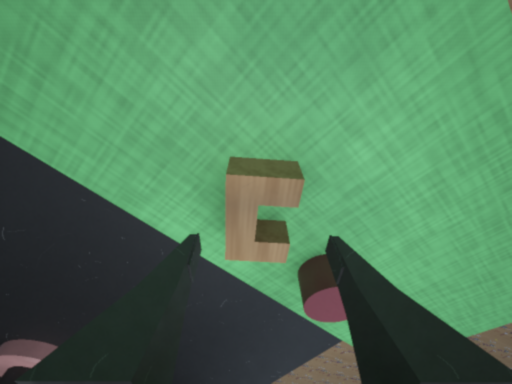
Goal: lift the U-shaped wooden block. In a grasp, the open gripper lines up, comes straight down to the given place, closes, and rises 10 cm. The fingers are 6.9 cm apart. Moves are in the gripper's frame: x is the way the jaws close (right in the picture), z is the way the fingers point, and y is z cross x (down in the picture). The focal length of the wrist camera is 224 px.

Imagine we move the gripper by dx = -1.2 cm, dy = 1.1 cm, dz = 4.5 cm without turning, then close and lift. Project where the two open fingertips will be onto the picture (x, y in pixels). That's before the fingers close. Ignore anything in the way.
(198, 207) and (291, 208)

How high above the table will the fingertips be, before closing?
0.5 cm

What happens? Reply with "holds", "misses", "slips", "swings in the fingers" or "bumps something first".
holds

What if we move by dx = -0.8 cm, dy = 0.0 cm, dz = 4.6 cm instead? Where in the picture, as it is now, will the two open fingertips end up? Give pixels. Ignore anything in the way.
(203, 194) and (299, 195)

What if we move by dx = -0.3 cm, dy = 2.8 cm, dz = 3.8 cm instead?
(211, 231) and (302, 232)

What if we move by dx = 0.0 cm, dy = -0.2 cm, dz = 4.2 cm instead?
(212, 195) and (311, 197)

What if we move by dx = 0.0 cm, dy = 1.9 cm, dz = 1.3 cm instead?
(208, 248) and (315, 249)

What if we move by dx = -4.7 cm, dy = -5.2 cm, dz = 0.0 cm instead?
(72, 148) and (240, 151)

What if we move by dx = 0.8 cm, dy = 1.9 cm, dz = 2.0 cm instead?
(221, 240) and (325, 242)

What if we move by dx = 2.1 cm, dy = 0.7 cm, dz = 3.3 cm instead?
(241, 213) and (341, 214)
